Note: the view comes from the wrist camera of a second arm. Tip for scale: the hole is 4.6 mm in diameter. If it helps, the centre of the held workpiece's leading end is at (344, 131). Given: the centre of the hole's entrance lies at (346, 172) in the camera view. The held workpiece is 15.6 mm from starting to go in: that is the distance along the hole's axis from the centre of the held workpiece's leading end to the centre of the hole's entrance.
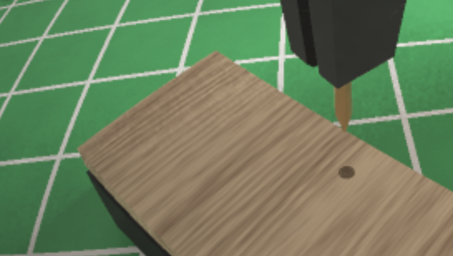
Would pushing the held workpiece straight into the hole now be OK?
Yes. It's lined up and straight, so push it straight in.
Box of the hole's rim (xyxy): [338, 165, 355, 179]
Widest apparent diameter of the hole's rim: 17 px
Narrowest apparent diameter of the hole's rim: 13 px
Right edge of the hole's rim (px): (355, 171)
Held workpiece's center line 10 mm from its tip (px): (343, 101)
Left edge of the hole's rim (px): (338, 172)
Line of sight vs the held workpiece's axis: 44°
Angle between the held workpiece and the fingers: 0°
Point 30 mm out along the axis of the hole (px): (342, 87)
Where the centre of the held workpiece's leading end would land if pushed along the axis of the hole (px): (346, 172)
